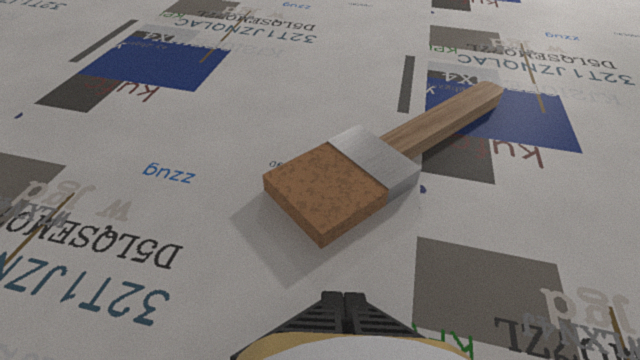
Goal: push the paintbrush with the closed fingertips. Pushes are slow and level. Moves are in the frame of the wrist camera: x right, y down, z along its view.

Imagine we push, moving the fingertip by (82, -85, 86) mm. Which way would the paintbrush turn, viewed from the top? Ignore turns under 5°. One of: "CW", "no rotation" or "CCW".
no rotation
